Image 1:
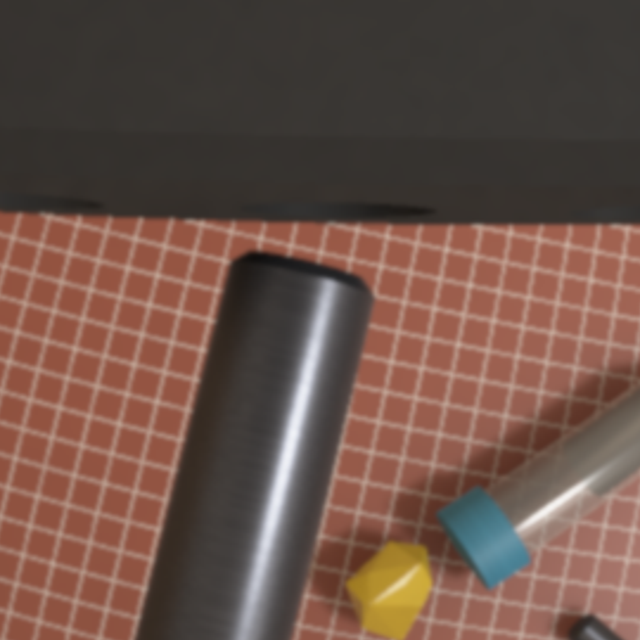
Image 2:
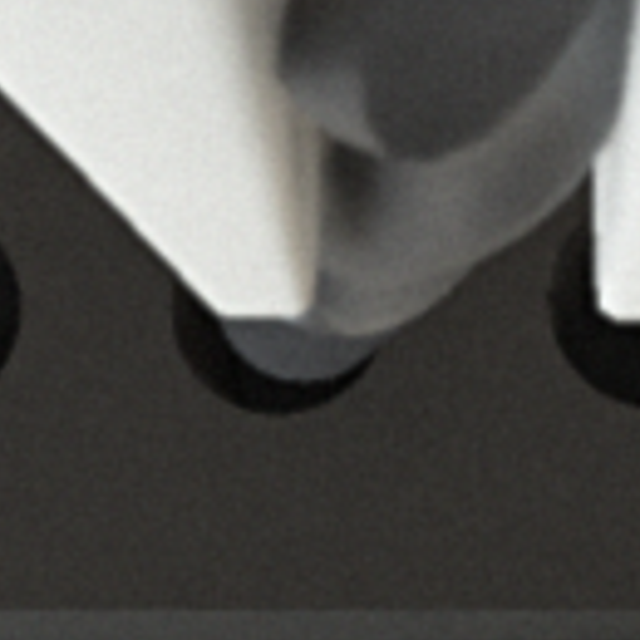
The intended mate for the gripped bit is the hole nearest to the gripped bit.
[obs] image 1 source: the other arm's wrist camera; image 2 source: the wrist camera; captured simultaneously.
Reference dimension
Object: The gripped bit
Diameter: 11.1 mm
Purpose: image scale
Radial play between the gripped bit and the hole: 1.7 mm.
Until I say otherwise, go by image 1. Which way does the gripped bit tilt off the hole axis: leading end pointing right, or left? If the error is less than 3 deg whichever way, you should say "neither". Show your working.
Leading end at [306, 266]
20 mm back along its center line: [240, 528]
If it were straight, that would be at [301, 533]
The difference has a component of 59.8 px left
At about 13.78 px/mm, that's 59.8 / 13.78 = 4.3 mm
Its tail end leans asin(4.3 / 20) = 12° that way, so its leading end points right
So: Right
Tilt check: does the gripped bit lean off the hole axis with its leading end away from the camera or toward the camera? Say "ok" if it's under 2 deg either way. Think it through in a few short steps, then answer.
If it were straight, the gripped bit would be seen about 88° from end-on
It's seen about 84° from end-on
Its tail end leans 88 - 84 = 4° toward the camera, so its leading end points away from the camera
So: Away
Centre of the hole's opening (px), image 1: [338, 210]
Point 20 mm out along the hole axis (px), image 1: [333, 479]
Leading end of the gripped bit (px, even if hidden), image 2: [303, 294]
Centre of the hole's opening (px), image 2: [279, 305]
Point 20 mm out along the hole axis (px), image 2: [217, 249]
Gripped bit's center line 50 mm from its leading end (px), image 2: [365, 190]
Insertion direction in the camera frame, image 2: [0.11, 0.16, 0.98]
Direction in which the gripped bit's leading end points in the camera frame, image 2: [-0.11, 0.09, 0.99]
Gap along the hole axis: 4.1 mm
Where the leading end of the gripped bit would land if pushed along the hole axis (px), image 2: [314, 304]
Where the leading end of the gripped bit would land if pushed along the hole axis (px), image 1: [307, 210]
